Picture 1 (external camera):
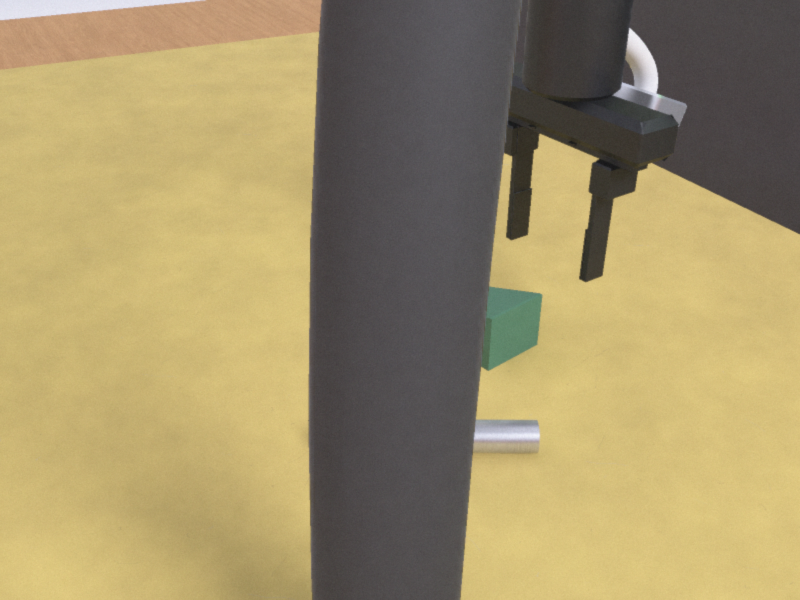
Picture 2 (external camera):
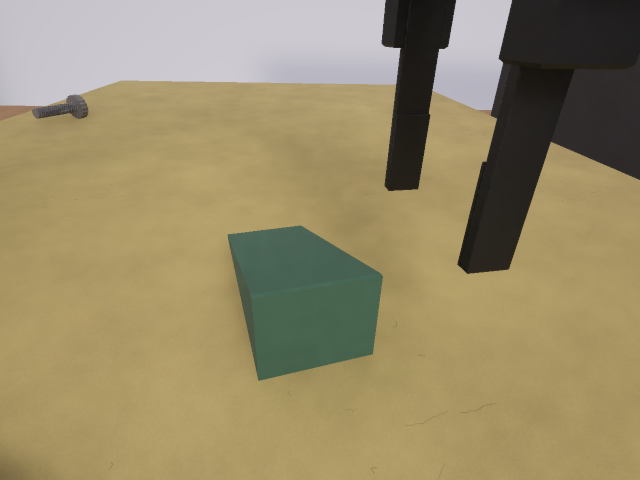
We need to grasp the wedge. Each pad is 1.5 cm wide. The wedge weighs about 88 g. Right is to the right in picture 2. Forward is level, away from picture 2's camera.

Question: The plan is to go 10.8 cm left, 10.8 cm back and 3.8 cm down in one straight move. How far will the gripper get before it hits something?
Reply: About 6.1 cm
